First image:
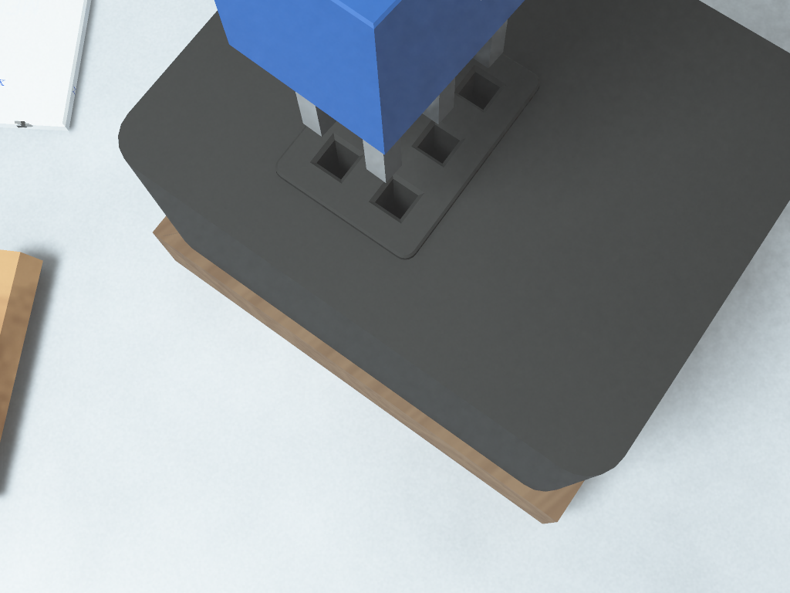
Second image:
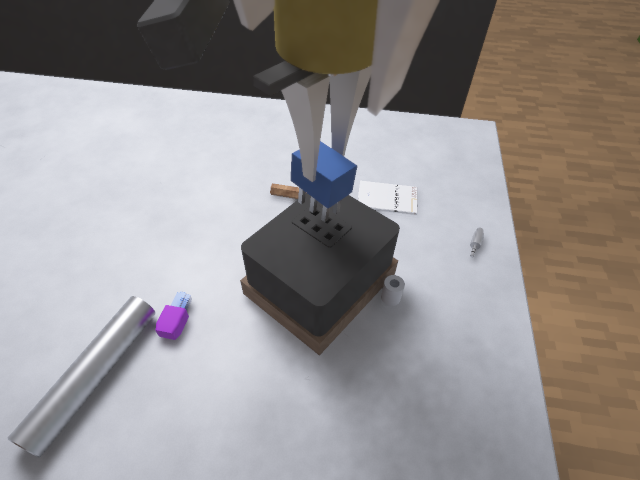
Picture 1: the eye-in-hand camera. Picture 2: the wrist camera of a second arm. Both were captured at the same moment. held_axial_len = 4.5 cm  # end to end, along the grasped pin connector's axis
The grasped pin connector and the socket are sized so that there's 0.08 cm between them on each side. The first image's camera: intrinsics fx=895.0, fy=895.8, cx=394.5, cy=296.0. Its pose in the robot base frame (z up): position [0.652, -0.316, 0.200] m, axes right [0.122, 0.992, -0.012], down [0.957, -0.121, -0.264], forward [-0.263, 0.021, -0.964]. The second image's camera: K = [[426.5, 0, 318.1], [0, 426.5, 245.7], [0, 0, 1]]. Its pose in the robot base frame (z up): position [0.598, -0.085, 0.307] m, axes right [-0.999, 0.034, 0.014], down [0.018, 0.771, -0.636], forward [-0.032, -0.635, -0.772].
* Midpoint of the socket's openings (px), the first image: (409, 122)
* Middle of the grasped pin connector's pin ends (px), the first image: (404, 87)
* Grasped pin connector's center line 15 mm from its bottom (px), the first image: (401, 24)
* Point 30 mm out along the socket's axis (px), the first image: (410, 22)
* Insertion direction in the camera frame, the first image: [0.01, 0.26, 0.96]
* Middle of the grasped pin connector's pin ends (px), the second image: (318, 207)
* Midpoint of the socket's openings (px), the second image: (321, 223)
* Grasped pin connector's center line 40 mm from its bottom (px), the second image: (323, 164)
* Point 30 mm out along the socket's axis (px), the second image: (322, 195)
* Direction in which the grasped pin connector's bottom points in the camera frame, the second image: [-0.09, 0.64, 0.76]
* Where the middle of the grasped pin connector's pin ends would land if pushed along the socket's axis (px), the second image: (318, 222)
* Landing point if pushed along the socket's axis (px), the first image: (404, 138)

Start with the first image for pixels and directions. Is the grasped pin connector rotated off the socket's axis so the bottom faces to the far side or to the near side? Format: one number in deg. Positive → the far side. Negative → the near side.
-4

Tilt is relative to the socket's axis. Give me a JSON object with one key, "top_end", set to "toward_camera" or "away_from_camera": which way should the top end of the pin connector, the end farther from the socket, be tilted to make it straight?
{"top_end": "toward_camera"}

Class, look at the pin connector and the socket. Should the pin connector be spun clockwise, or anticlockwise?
anticlockwise

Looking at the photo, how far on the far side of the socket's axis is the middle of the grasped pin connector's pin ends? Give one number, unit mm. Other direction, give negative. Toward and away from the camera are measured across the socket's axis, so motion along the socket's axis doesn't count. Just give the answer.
-2.8

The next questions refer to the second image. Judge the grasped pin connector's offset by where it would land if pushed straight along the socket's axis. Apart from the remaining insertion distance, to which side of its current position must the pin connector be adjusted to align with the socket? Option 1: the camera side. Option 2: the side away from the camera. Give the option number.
1

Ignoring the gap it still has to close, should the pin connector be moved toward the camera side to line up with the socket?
Yes

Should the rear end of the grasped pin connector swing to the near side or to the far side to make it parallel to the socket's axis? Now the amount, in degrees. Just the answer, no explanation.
Near side, 1 degree
